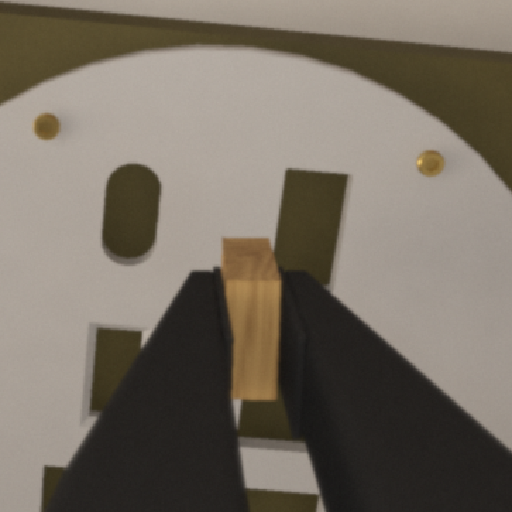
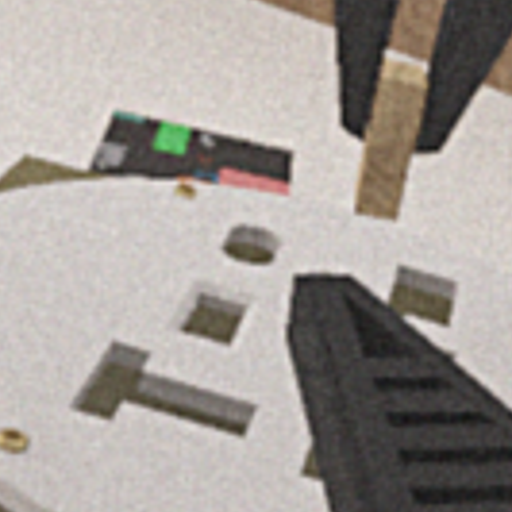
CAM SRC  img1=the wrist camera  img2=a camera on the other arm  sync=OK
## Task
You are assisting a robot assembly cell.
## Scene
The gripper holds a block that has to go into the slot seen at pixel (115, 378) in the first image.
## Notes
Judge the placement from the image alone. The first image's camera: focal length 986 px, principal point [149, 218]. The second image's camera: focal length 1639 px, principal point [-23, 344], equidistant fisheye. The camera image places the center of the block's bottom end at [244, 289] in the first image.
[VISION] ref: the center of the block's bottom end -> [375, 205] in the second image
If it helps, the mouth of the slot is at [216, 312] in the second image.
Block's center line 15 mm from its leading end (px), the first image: [248, 316]
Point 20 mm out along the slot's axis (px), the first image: [111, 426]
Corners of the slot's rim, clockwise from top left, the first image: [96, 330], [143, 334], [133, 424], [88, 420]
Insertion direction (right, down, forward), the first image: [0.00, -0.32, 0.95]
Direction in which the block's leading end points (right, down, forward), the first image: [0.05, -0.24, 0.97]
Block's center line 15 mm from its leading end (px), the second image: [390, 131]
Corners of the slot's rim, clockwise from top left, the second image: [202, 283], [252, 298], [230, 342], [177, 327]
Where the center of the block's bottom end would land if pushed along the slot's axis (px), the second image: [352, 286]
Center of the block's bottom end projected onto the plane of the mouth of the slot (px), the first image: [236, 255]
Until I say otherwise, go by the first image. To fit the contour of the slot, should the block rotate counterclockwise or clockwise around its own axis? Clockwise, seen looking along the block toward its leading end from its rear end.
Clockwise
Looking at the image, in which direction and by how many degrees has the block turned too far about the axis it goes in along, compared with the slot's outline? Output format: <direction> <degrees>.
counterclockwise 6
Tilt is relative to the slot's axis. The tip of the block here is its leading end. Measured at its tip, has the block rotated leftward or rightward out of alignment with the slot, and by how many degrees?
Rightward, 2°
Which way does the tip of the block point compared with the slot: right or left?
Right
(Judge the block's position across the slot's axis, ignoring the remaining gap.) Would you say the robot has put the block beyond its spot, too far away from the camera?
No
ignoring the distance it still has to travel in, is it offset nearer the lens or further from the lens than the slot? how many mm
nearer the lens, 26.6 mm
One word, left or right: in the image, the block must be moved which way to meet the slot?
left
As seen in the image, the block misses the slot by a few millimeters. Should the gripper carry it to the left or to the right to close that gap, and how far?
To the left, 26.9 mm
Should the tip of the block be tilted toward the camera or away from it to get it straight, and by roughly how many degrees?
Toward the camera, 5°
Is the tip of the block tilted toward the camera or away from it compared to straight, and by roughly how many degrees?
Away from the camera, 5°
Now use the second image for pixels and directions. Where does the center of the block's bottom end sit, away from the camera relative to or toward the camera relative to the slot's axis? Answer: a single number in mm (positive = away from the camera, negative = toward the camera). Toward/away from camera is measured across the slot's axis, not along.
29.1
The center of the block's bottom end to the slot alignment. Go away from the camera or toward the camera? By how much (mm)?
Toward, 29.1 mm
